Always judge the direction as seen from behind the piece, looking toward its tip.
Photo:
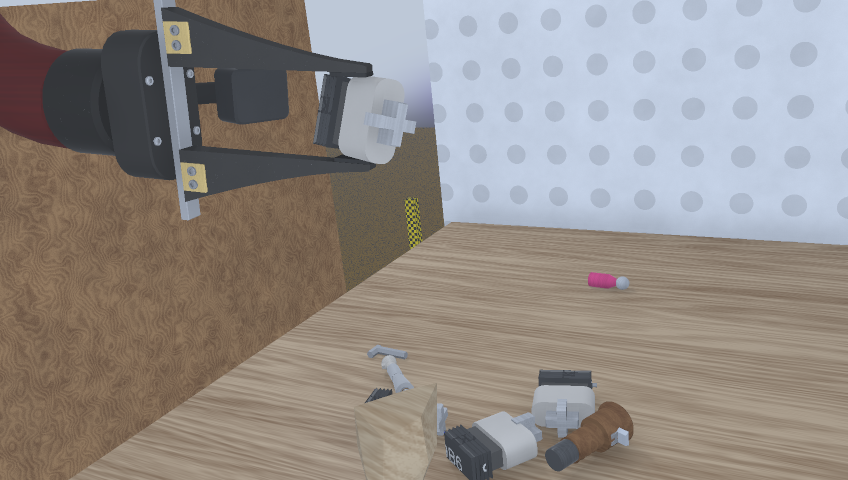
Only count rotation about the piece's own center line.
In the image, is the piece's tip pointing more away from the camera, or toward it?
Toward

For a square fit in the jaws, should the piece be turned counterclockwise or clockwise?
Clockwise
